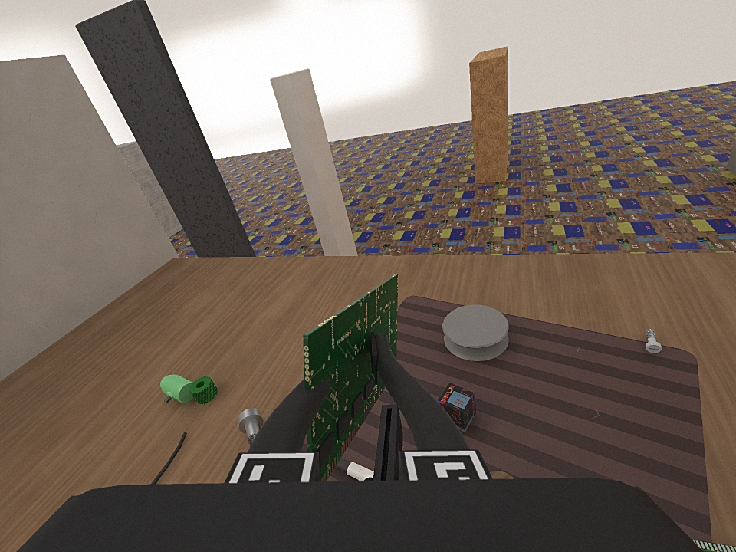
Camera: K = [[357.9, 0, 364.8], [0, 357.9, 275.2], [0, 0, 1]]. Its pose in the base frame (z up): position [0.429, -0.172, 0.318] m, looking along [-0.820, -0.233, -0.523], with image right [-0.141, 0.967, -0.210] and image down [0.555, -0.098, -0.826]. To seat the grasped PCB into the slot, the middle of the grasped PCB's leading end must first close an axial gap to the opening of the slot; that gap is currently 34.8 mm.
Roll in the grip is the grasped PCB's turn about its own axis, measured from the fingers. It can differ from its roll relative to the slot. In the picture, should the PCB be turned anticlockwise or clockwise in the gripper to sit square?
anticlockwise
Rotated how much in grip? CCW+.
-21°
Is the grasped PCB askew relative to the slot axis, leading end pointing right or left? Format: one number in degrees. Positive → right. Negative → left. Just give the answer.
-10
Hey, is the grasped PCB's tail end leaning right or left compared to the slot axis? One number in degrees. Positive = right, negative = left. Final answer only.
10
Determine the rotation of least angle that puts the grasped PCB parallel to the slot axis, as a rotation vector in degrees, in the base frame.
[8, 7, 2]
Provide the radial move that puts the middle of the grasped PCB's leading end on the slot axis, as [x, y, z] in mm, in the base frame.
[-2.3, 2.8, -0.7]
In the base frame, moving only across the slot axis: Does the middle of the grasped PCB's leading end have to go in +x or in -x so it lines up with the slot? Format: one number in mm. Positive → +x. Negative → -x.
-2
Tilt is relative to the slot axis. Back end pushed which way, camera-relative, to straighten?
Toward the camera.
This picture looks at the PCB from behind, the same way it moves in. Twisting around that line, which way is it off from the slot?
Clockwise.
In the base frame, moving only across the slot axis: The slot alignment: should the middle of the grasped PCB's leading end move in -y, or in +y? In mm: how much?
+y, 3 mm
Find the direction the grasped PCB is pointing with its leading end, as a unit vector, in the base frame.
[0.38, -0.14, -0.91]
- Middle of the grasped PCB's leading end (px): (365, 416)
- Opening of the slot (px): (383, 475)
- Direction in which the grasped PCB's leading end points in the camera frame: [0.00, 0.98, 0.19]
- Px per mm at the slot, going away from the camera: 1.7
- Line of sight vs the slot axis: 45°
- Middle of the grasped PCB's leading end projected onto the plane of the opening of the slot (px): (377, 479)
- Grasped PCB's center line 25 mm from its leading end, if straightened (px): (355, 366)
